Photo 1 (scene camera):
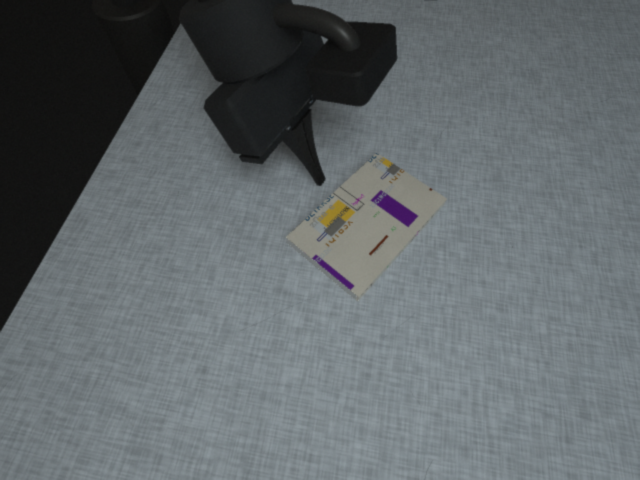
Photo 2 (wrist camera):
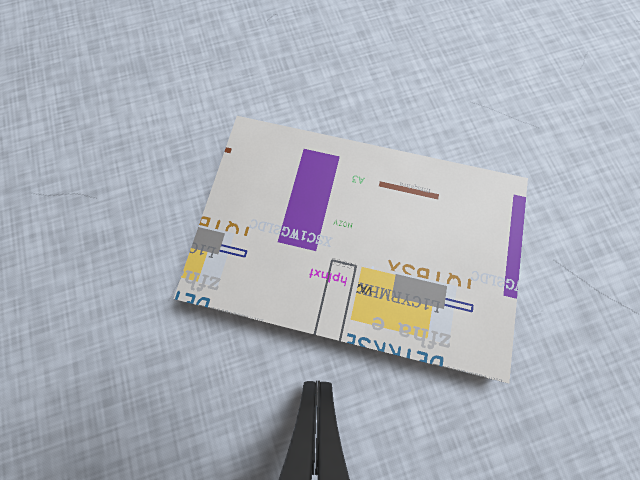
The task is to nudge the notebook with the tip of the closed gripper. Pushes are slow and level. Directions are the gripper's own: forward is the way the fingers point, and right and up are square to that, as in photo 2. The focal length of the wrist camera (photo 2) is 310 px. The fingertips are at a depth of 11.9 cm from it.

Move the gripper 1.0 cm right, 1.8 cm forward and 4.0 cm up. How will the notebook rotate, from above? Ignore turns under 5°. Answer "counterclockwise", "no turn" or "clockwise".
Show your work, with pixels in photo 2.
The push goes from (317, 386) to (344, 273).
In photo 2, it goes mostly up.
The center of mass is at (357, 238).
The push's line passes through the center of mass.
Pushing up, through the center of mass, slides it with almost no turn.
Answer: no turn
